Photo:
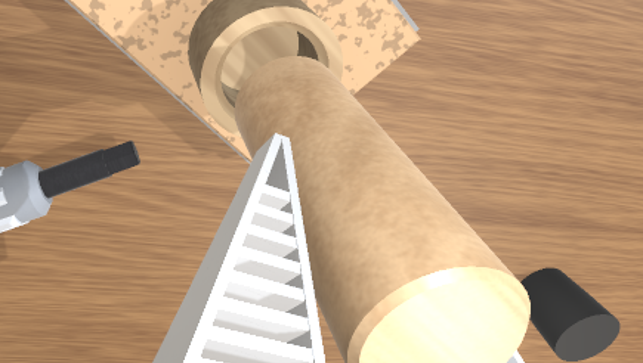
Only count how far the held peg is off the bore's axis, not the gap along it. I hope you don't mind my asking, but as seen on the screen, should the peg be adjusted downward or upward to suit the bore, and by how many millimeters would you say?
Upward, 1.1 mm
